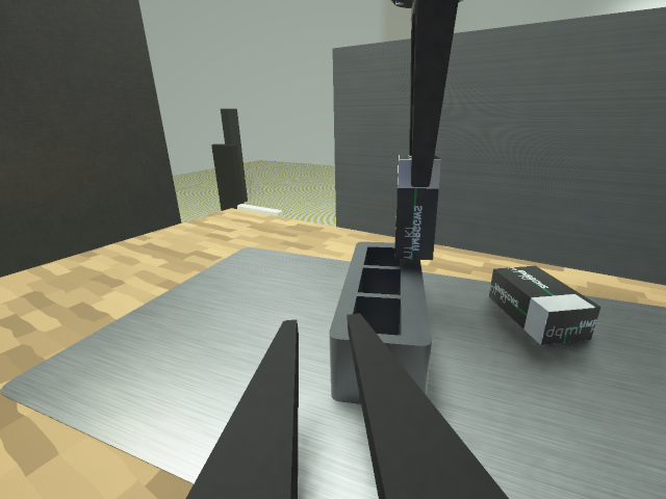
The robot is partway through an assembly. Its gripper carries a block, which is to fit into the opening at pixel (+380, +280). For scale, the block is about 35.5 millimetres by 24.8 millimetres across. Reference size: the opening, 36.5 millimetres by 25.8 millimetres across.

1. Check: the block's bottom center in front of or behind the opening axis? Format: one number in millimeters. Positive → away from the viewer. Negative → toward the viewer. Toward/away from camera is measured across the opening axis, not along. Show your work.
Bottom at (412, 251), opening at (380, 280)
Gap along the axis ≈ 9.2 mm
Pushed straight in, it lands at (411, 262)
Its miss has a component of 19.0 px away from the viewer
Scale that way ≈ 0.62 px/mm
Offset = 19.0 / 0.62 = 30.6 mm
Answer: 30.6

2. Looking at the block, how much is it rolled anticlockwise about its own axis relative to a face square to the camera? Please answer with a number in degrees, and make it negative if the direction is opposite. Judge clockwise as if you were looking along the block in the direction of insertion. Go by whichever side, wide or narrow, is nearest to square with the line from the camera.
3

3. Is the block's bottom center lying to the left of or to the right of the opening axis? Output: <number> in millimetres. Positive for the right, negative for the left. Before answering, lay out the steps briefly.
Bottom at (412, 251), opening at (380, 280)
Gap along the axis ≈ 9.2 mm
Pushed straight in, it lands at (411, 262)
Its miss has a component of 30.4 px to the right
Scale that way ≈ 1.49 px/mm
Offset = 30.4 / 1.49 = 20.4 mm
Answer: 20.4

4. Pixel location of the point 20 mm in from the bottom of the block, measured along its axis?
(414, 223)

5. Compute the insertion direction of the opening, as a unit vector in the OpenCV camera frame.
[0.02, 0.92, 0.38]

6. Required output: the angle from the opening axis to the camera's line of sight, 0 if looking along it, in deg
64°

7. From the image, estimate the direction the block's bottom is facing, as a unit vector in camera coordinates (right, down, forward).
[0.01, 0.95, 0.33]
